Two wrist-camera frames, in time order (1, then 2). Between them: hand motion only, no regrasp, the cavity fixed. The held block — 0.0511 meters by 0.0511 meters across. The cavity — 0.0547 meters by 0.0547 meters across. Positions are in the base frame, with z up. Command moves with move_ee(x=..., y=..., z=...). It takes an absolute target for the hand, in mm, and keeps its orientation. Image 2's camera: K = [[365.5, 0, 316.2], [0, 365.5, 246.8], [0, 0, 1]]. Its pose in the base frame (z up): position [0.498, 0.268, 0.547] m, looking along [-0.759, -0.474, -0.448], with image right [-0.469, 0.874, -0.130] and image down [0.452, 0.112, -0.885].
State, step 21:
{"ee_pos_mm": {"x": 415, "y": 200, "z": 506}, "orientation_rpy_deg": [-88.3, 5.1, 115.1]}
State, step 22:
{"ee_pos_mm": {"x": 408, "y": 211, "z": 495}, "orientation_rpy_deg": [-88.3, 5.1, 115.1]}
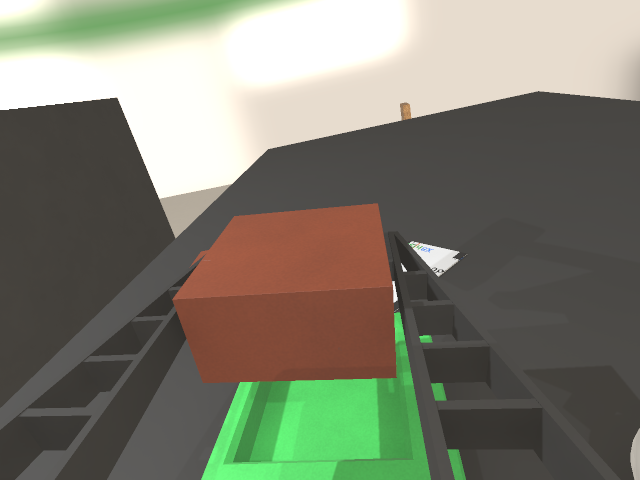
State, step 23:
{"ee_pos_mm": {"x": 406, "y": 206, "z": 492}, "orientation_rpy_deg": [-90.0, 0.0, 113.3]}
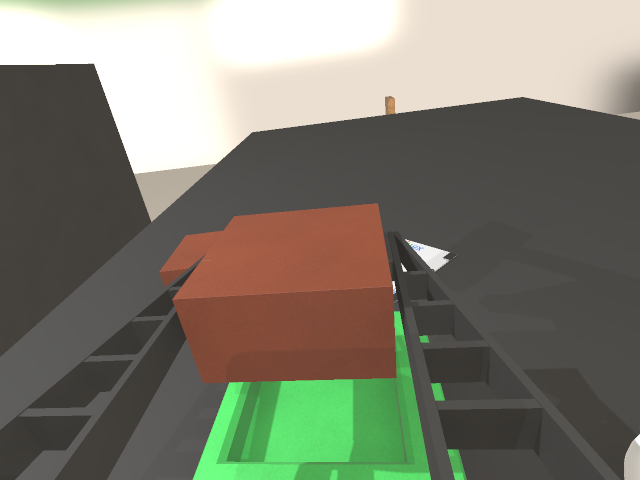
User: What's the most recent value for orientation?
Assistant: [-90.0, 0.0, 113.3]
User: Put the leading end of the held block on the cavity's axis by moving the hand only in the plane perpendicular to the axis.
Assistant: move_ee(x=405, y=206, z=492)
